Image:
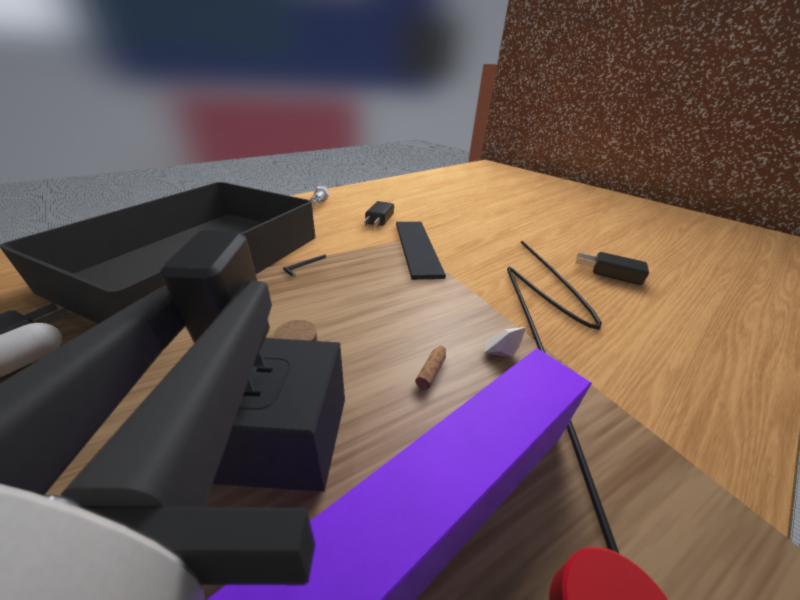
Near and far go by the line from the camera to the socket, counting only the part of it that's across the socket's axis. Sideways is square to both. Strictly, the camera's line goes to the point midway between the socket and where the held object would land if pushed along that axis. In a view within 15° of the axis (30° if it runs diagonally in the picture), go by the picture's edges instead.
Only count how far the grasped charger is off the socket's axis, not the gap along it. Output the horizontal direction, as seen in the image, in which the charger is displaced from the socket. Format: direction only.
left
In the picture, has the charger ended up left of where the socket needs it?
Yes
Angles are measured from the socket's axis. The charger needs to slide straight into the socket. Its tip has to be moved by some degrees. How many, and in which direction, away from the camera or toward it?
3.1 degrees, toward the camera.
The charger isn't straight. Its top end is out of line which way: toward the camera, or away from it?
toward
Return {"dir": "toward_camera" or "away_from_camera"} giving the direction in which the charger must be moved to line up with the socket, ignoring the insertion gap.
{"dir": "away_from_camera"}
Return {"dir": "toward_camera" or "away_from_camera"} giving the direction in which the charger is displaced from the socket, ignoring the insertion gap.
{"dir": "toward_camera"}
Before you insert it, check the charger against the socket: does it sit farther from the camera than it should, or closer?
Closer
